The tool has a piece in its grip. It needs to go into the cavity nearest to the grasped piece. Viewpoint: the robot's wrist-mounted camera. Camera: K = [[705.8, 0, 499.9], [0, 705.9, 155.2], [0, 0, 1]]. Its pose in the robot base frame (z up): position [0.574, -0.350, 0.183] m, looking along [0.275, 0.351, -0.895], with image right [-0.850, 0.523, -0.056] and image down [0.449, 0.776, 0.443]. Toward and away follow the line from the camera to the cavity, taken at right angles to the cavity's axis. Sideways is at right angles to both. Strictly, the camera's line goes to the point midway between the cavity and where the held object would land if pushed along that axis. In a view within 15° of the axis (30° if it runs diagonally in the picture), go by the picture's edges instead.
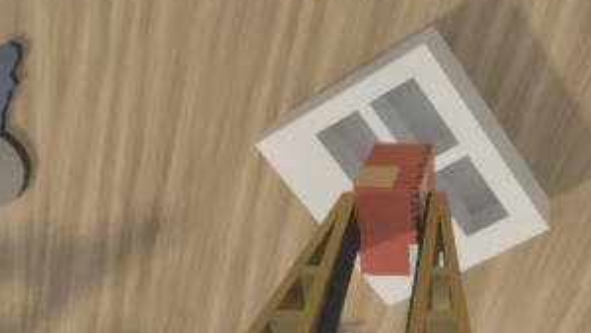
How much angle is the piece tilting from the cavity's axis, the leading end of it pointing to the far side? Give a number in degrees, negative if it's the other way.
2
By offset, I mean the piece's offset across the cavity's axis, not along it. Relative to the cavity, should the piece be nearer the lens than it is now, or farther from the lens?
Nearer
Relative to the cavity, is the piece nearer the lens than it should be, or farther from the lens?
Farther
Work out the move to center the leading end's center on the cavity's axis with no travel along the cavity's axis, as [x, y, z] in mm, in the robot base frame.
[0.4, -4.1, 0.0]
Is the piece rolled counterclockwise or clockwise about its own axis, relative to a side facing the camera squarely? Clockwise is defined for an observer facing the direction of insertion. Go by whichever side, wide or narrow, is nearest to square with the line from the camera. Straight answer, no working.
Counterclockwise
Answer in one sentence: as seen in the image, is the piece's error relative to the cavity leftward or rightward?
Its error is rightward.
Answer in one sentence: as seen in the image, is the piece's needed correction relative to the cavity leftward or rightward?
Its needed correction is leftward.
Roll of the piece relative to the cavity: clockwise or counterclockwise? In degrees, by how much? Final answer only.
32° clockwise
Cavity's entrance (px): [414, 123]
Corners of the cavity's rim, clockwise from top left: [368, 103], [413, 76], [460, 144], [416, 167]
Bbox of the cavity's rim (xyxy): [368, 76, 460, 167]
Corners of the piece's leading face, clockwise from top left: [380, 144], [430, 146], [433, 219], [385, 218]
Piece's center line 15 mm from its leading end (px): [395, 215]
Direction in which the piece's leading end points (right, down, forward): [0.04, -0.42, 0.91]
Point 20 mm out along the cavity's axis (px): [400, 158]
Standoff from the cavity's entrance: 26.1 mm
